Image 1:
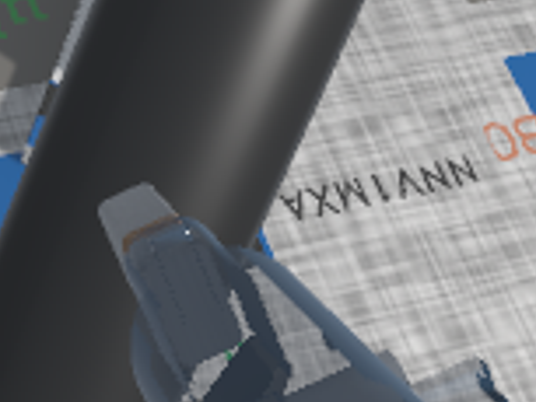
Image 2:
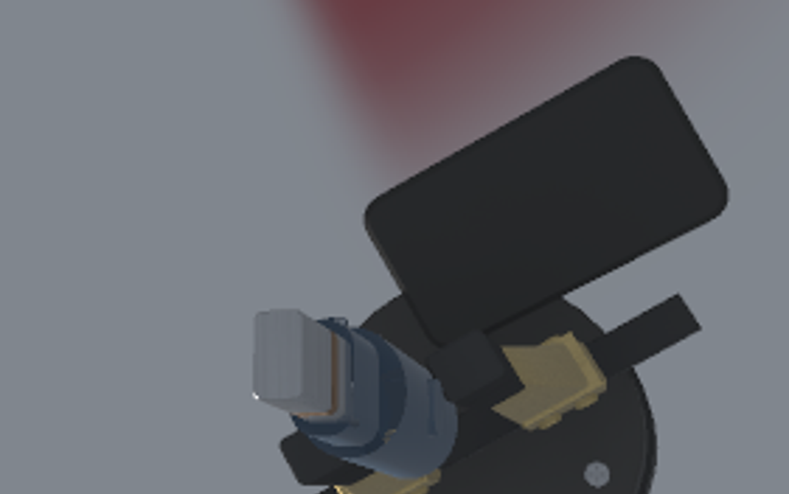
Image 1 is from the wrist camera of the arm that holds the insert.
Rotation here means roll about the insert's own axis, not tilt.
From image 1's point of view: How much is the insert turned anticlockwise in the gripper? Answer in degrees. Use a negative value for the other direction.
28

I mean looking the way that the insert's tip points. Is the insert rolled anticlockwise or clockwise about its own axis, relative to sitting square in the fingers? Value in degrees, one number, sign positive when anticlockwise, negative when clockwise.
28

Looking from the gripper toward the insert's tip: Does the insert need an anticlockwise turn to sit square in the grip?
No

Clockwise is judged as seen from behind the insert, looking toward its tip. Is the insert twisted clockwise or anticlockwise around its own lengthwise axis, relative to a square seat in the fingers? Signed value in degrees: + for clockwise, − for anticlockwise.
-28
